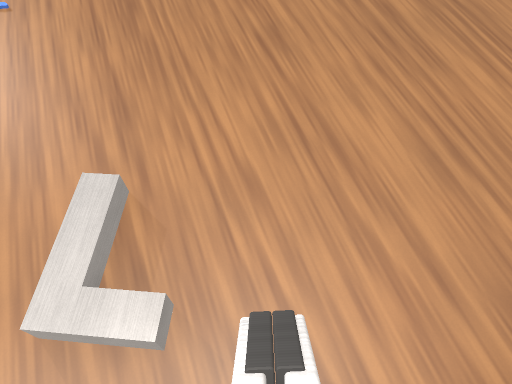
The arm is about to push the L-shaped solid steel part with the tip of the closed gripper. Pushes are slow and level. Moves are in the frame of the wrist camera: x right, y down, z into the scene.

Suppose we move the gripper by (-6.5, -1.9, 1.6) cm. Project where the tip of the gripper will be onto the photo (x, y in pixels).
(118, 278)

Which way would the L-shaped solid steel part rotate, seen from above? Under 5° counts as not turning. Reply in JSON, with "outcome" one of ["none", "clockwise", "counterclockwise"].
{"outcome": "none"}
